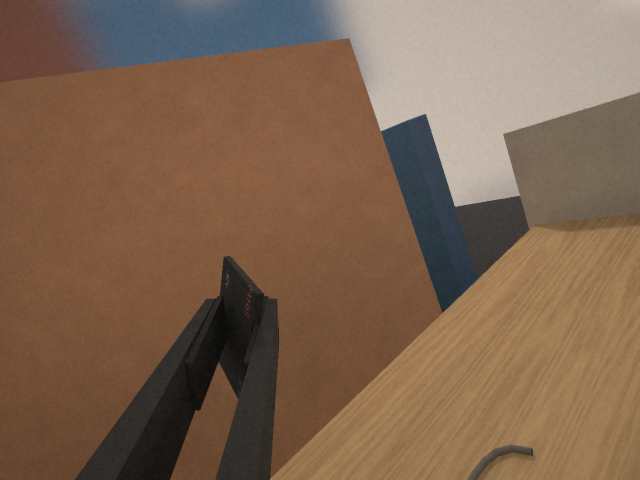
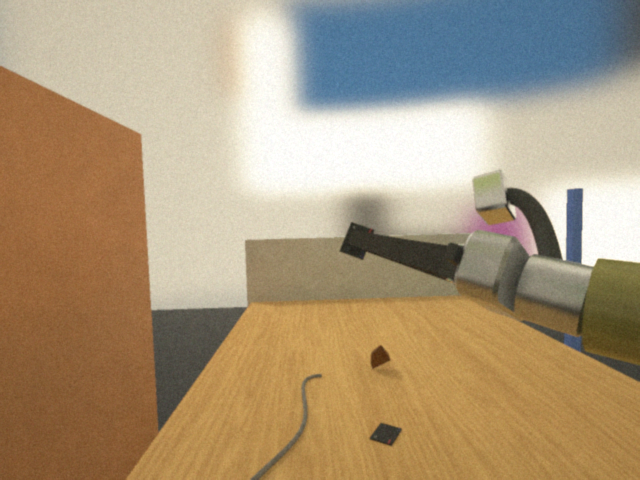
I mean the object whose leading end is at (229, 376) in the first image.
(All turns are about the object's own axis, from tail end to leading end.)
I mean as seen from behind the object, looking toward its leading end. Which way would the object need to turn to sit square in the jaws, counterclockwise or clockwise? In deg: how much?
Clockwise, 31.9°
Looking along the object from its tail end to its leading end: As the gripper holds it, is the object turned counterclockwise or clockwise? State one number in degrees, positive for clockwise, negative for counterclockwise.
-31.9
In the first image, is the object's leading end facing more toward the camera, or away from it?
Away
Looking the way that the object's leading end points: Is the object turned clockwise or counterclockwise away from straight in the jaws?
Counterclockwise
